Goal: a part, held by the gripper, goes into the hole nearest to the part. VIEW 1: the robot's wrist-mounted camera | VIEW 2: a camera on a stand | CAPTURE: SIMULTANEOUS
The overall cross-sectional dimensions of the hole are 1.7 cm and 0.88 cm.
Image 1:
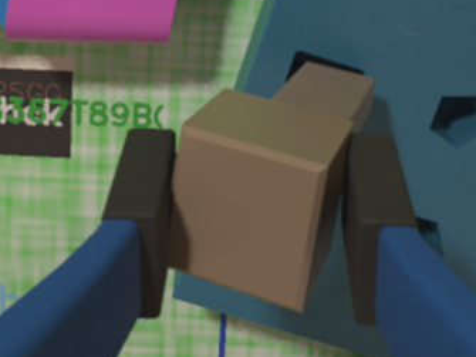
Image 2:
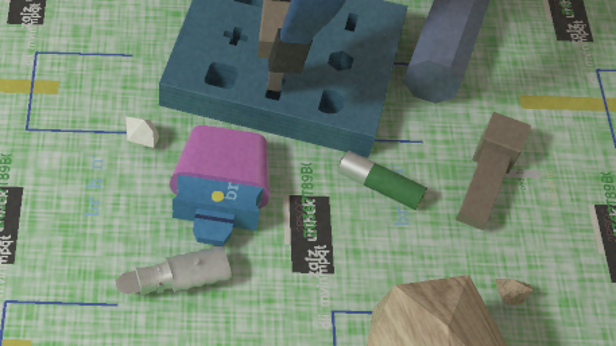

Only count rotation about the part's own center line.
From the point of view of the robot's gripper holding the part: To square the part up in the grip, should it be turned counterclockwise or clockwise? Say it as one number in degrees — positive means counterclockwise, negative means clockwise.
+9
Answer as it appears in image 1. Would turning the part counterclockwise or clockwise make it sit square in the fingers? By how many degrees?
9 degrees counterclockwise
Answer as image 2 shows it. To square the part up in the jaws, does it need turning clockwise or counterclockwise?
Counterclockwise
